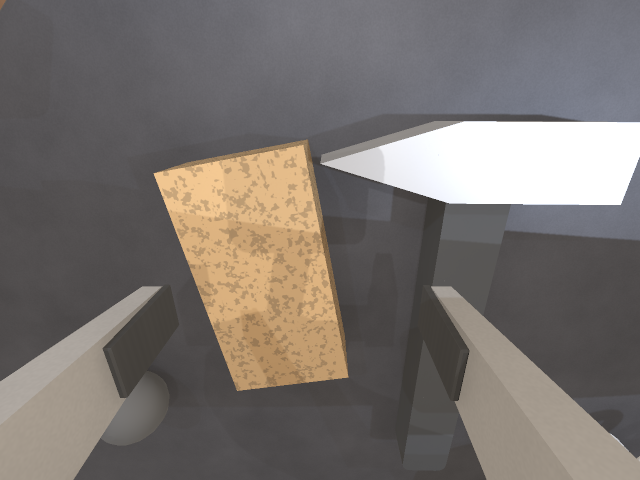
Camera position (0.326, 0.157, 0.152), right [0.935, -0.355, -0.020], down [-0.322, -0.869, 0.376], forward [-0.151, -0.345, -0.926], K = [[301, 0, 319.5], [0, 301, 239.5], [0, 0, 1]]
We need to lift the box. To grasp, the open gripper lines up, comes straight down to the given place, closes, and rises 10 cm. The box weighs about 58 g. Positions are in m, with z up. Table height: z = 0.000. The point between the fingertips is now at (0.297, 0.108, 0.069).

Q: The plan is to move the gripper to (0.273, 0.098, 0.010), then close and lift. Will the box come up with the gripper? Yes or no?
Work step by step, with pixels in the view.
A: Open fingertips: (197, 268) and (347, 268)
Their height above the table: 0.010 m
Way in: clear.
The fingers overlap it by 0.023 m from their tips.
Width at the pads: 0.063 m
Once gripped, the pads press on it about 10° from head-on.
Weight: about 58 g
Center of mass: (270, 272), 0.001 m horizontally from the middle of where it's gripped
The pads can hold that.
Answer: Yes

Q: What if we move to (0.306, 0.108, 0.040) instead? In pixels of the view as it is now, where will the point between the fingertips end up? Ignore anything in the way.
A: (322, 259)
